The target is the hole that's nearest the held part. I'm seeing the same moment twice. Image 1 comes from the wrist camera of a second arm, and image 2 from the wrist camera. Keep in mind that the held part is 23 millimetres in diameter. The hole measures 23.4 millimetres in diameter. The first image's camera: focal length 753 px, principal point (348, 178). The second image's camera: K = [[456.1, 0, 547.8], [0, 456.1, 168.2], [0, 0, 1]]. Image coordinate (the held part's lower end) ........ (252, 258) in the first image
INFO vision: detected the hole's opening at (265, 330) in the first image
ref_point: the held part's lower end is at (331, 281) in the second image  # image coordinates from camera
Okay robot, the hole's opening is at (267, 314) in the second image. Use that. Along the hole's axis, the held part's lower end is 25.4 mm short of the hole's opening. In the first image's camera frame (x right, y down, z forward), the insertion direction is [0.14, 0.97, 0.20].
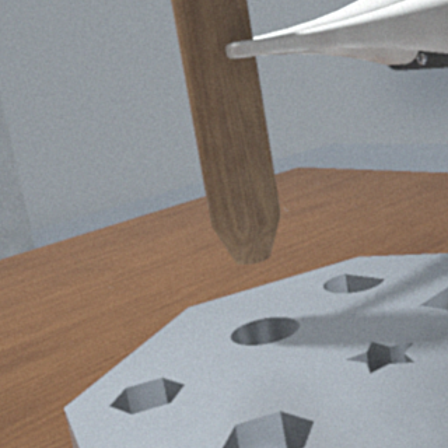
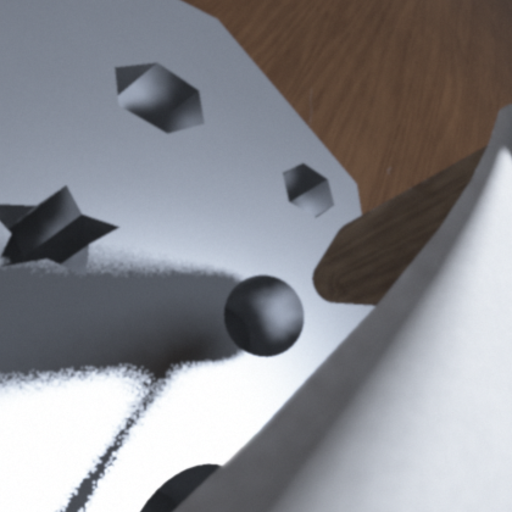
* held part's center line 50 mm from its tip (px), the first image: (227, 108)
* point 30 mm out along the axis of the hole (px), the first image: (250, 245)
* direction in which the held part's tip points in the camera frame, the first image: [0.14, 0.97, 0.19]
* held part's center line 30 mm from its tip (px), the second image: (418, 237)
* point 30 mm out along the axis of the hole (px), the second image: (343, 275)
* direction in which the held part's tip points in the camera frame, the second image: [-0.85, 0.44, 0.29]
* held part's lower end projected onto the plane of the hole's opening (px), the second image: (267, 314)
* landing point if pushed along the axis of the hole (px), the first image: (265, 330)
